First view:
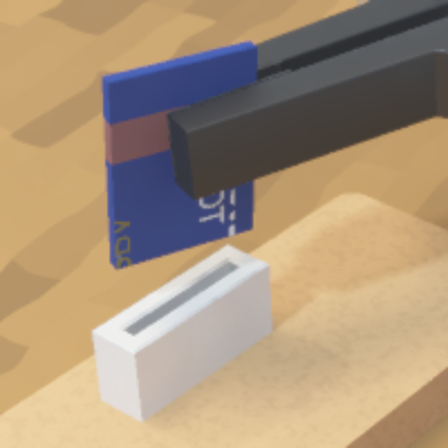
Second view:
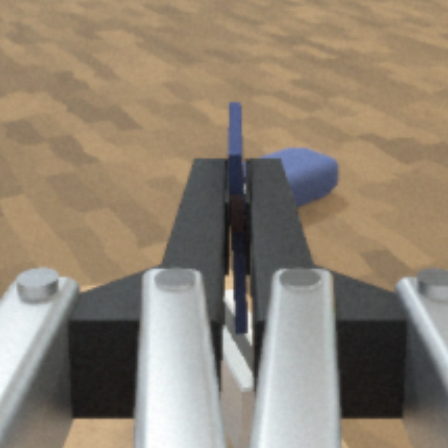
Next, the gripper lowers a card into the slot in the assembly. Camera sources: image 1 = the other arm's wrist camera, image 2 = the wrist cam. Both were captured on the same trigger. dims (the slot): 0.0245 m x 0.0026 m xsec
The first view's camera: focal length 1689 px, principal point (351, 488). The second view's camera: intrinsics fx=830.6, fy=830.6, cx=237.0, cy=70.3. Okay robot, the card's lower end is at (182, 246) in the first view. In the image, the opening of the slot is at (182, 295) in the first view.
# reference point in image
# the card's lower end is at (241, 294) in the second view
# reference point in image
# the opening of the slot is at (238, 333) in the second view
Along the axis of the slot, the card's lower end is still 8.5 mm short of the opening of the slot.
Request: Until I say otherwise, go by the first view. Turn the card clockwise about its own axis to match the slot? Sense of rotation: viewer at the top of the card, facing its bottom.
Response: No

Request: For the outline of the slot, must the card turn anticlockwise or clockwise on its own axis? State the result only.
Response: Anticlockwise

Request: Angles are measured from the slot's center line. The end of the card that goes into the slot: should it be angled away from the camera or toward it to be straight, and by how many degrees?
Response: Toward the camera, 2°

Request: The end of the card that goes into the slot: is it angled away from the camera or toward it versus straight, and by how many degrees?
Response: Away from the camera, 2°

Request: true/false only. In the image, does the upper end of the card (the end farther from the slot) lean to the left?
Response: false

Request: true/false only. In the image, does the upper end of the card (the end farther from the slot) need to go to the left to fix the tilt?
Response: true

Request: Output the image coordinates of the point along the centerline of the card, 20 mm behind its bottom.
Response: (181, 134)

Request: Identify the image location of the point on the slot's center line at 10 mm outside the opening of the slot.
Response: (178, 241)

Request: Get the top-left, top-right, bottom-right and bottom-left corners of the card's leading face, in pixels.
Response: (110, 264), (246, 223), (253, 230), (116, 271)

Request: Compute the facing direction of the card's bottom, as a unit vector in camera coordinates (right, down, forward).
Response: [-0.06, 0.74, 0.67]

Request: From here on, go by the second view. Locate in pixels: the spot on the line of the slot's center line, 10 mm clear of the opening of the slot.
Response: (239, 284)

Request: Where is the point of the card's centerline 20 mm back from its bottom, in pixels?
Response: (237, 191)

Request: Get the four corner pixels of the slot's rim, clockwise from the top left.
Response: (212, 300), (224, 298), (268, 371), (254, 374)

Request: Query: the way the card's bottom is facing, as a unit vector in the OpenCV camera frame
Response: [0.03, 0.95, 0.30]

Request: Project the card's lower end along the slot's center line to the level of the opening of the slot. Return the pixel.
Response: (240, 336)

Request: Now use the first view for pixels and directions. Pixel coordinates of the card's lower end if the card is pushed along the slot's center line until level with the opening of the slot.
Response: (186, 292)
